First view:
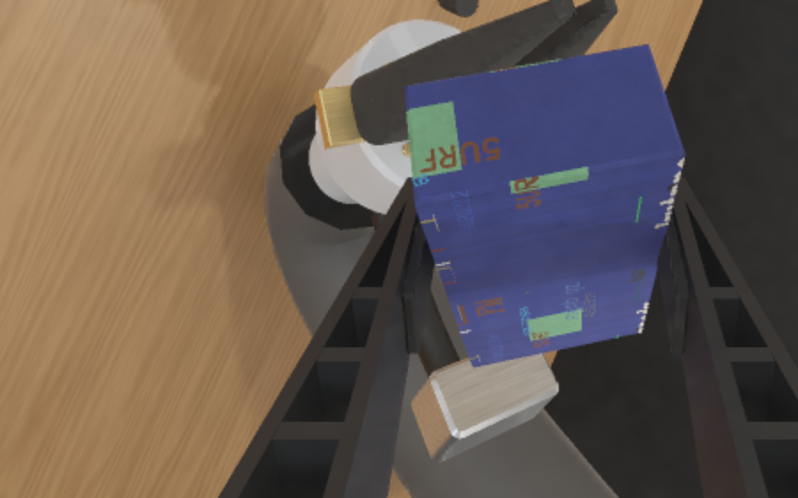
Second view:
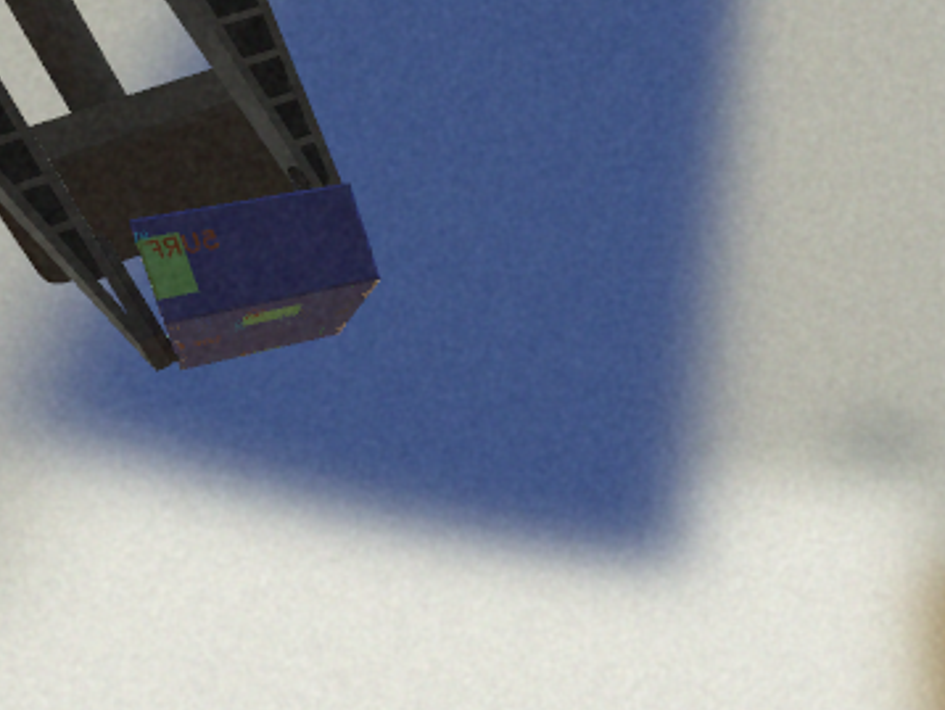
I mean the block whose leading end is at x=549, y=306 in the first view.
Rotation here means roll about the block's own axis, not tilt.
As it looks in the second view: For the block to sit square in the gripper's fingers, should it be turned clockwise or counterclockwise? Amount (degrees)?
11° counterclockwise
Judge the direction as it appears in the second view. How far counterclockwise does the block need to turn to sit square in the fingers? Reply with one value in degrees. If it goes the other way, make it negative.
11
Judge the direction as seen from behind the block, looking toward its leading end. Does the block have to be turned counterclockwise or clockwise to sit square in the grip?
clockwise
